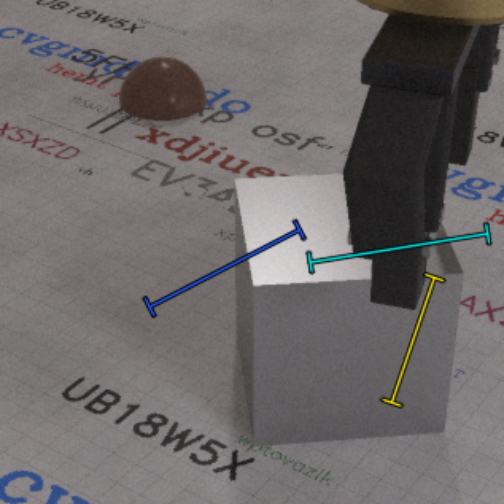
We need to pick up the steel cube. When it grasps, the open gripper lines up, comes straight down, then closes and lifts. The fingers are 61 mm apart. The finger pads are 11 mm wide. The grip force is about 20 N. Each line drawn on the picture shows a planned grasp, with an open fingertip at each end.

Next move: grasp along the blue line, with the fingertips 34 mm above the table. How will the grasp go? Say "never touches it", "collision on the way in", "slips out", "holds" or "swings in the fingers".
slips out
